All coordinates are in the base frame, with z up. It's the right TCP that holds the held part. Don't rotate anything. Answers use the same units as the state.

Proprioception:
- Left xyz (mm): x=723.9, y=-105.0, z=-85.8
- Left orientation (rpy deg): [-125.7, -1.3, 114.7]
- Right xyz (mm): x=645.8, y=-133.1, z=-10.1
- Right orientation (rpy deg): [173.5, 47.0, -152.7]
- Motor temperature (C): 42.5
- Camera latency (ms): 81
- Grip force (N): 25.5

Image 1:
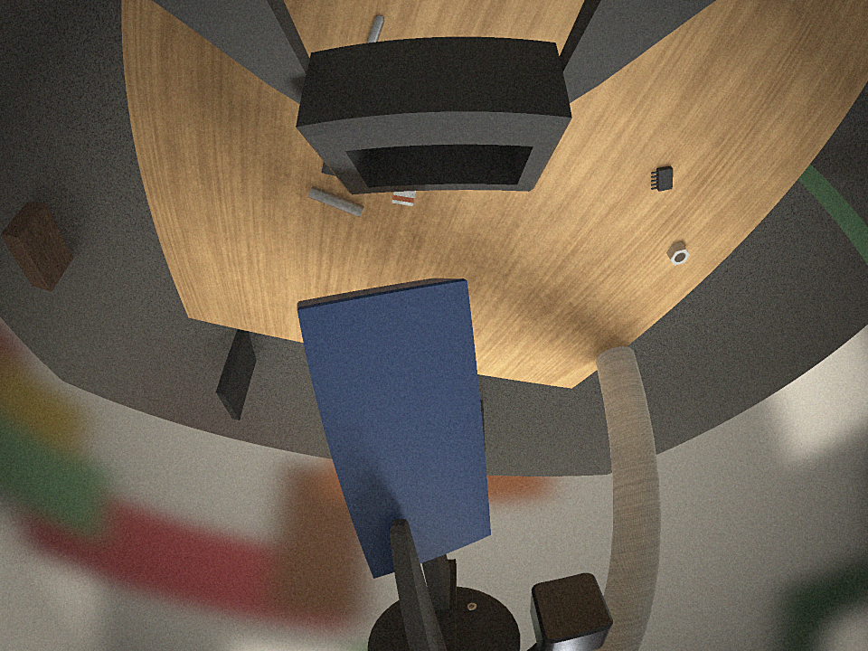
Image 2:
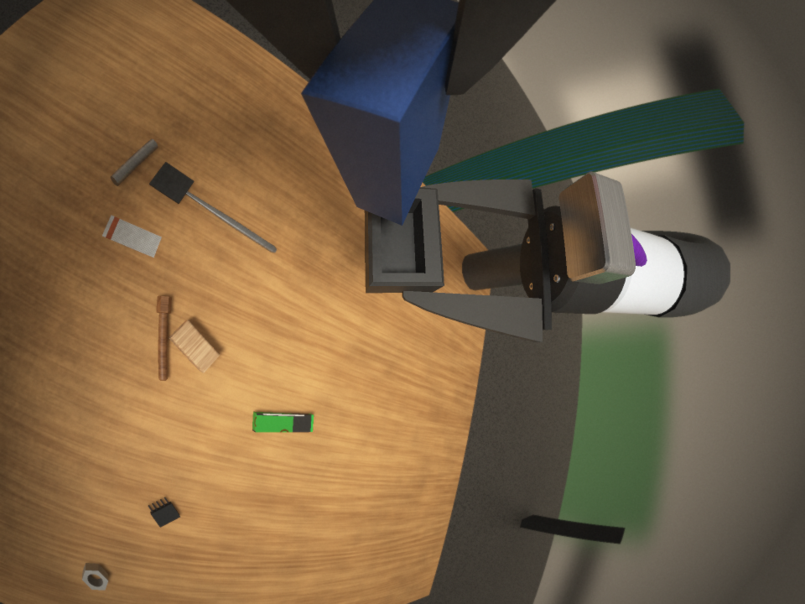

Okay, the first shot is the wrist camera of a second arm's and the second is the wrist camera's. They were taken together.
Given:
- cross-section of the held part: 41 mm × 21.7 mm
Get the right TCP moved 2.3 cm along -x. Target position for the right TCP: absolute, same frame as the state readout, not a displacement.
x=622.8, y=-133.1, z=-10.1
